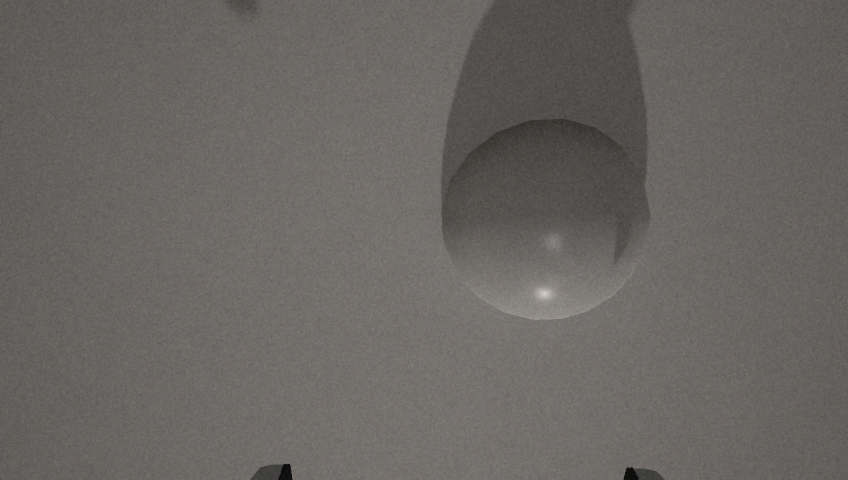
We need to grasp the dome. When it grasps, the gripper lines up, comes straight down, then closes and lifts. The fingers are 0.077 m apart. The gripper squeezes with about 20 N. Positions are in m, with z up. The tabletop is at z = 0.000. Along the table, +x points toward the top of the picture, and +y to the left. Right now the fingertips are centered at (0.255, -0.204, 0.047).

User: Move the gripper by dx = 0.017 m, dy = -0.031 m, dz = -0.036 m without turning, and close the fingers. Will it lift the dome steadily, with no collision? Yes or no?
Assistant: No

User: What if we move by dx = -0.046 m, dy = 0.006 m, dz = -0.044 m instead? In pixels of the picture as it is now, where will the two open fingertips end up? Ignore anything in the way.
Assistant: (317, 459) and (540, 462)

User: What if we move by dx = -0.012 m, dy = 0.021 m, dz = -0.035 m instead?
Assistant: (252, 405) and (507, 408)
